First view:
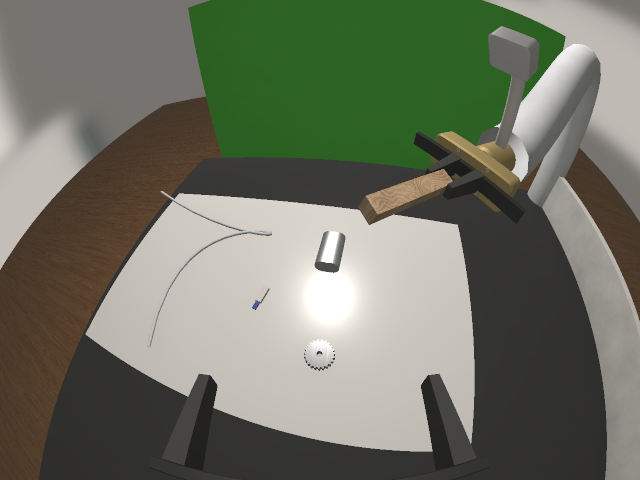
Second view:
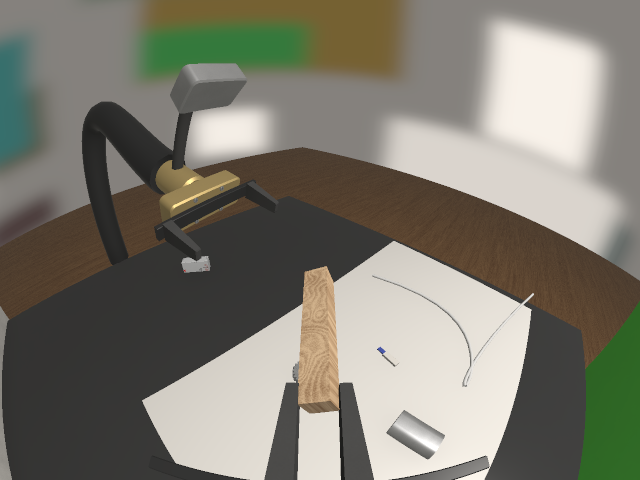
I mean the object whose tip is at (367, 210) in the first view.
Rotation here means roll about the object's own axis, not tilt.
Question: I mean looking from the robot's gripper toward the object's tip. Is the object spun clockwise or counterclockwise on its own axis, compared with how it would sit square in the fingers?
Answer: Counterclockwise
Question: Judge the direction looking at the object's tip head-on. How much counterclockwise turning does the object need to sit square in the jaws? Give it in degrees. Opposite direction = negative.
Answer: +20
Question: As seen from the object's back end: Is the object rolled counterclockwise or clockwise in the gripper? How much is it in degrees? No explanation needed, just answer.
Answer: Counterclockwise, 20°
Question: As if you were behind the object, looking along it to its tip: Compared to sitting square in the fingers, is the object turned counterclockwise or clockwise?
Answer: Counterclockwise
